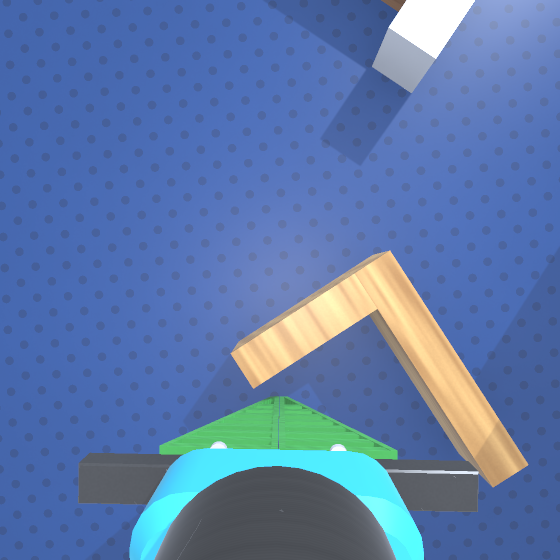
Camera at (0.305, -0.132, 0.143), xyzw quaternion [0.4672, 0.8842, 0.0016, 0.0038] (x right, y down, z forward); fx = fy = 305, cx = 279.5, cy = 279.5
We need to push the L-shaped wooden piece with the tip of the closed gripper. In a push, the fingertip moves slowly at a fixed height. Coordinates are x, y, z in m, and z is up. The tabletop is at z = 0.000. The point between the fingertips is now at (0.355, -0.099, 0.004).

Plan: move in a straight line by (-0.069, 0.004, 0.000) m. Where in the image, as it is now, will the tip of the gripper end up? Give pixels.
(372, 288)

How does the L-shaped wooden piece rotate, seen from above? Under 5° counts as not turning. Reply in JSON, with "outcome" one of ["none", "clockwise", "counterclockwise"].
{"outcome": "clockwise"}

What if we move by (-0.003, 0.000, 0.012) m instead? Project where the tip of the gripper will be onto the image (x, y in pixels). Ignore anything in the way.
(282, 414)
